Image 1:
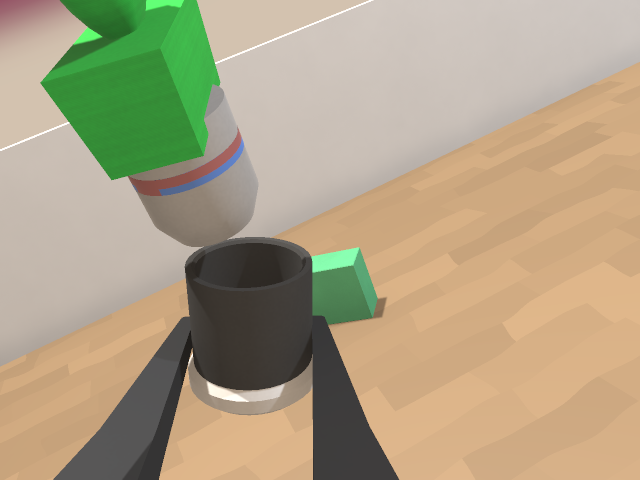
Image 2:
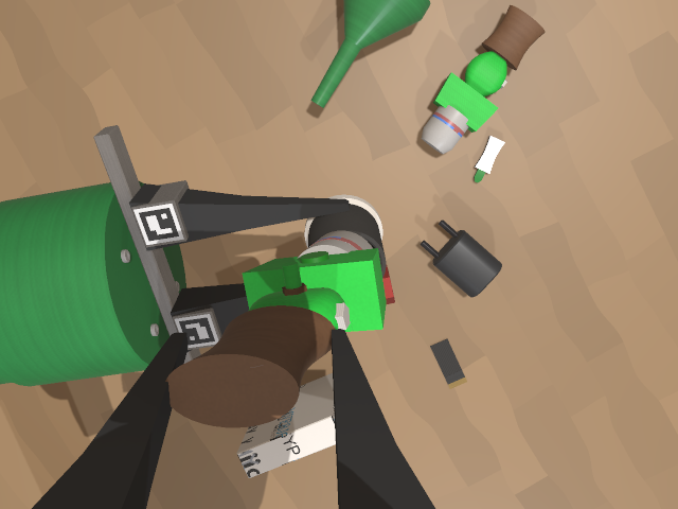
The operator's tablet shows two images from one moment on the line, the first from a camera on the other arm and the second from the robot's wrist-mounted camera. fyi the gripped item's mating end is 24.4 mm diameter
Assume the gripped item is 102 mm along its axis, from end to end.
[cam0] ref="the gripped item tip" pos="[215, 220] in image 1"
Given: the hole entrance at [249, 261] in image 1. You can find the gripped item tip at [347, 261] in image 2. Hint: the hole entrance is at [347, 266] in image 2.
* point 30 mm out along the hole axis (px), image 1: [242, 131]
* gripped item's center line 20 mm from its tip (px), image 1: [179, 143]
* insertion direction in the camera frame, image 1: [-0.01, 0.92, 0.39]
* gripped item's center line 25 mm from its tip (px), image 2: [328, 281]
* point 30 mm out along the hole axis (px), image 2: [351, 309]
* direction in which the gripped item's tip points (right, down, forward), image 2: [0.24, -0.24, 0.94]
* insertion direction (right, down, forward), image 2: [-0.04, -0.46, 0.89]
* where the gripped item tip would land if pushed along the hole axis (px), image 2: [345, 248]
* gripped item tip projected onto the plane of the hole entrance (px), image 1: [217, 259]
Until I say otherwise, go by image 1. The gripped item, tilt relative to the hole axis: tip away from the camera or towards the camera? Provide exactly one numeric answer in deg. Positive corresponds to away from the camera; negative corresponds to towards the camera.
12
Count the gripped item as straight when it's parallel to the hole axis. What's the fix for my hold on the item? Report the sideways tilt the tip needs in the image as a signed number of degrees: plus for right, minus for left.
-17°
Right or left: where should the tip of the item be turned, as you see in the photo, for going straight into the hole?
left
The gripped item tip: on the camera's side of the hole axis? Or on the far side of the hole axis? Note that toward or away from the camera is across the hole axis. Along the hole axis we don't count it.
far side
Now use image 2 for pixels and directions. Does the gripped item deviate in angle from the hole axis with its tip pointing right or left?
right
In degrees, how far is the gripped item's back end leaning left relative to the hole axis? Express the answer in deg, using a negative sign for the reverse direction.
15
